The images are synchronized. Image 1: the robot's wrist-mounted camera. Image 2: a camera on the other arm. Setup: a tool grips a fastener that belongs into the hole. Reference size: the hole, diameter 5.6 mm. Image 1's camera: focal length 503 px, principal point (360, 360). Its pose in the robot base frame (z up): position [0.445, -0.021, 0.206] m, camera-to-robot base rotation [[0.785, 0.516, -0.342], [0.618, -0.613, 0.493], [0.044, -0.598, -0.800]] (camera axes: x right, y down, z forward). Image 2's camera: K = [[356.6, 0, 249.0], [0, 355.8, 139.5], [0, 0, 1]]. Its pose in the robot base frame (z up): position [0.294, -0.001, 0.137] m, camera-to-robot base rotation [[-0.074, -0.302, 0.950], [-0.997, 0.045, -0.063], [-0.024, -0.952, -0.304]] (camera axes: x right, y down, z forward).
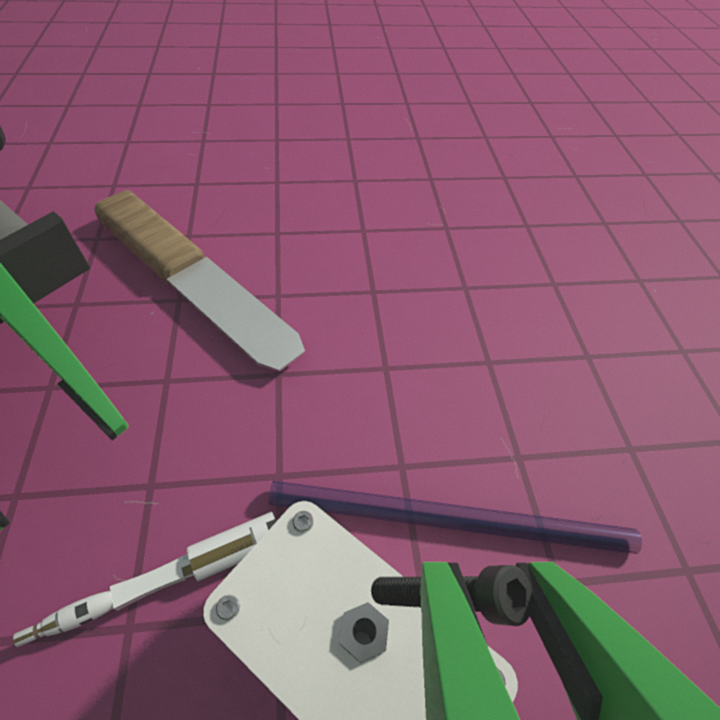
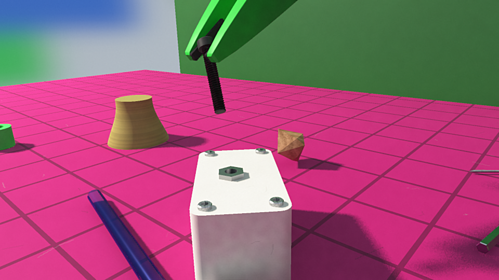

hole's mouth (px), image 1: (364, 631)
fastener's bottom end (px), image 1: (380, 590)
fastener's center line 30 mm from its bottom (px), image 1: (499, 594)
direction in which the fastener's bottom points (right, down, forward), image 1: [-0.53, 0.34, 0.78]
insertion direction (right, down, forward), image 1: [-0.04, 0.60, 0.80]
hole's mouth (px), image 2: (231, 171)
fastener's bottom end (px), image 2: (220, 112)
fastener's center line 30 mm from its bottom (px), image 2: (206, 46)
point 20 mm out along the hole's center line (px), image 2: (229, 127)
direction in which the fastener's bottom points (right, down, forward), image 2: [0.21, 0.95, -0.22]
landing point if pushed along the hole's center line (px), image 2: (223, 171)
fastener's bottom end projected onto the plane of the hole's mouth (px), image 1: (371, 617)
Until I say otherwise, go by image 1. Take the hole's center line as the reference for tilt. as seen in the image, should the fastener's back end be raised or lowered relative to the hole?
it should be raised.
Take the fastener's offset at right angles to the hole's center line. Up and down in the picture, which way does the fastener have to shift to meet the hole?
Down
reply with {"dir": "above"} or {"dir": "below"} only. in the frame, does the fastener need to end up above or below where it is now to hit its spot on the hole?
{"dir": "below"}
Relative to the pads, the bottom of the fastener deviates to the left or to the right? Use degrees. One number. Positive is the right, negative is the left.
-30
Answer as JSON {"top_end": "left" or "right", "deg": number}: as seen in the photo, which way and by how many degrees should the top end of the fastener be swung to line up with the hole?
{"top_end": "left", "deg": 30}
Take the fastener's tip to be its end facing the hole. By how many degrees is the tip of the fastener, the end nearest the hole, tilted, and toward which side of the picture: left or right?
30° to the left
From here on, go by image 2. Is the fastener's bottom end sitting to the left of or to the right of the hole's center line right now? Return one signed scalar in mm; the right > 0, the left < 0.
-3.3
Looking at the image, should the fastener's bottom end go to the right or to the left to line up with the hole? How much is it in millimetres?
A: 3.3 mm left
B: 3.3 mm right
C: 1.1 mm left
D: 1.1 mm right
B
